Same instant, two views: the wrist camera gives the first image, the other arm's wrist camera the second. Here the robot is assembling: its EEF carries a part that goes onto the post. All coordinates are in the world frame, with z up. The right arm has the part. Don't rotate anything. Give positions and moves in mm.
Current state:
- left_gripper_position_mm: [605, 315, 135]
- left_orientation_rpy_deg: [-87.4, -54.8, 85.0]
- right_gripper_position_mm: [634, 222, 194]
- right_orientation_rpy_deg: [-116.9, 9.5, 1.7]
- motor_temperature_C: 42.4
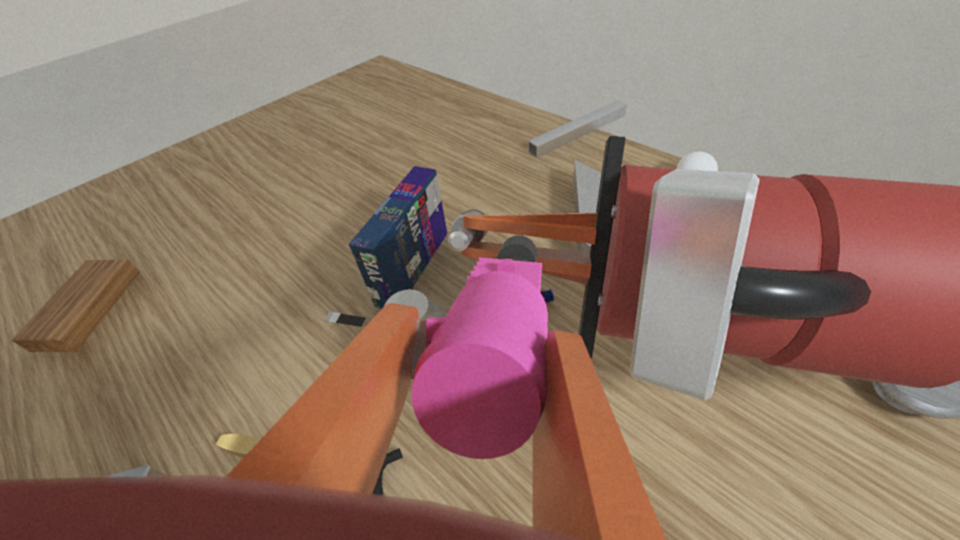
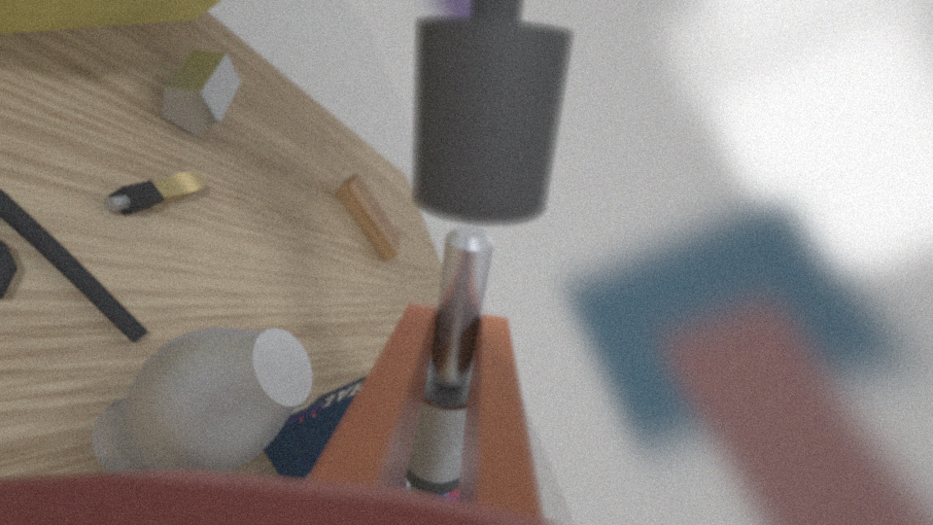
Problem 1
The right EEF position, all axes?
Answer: [634, 222, 194]
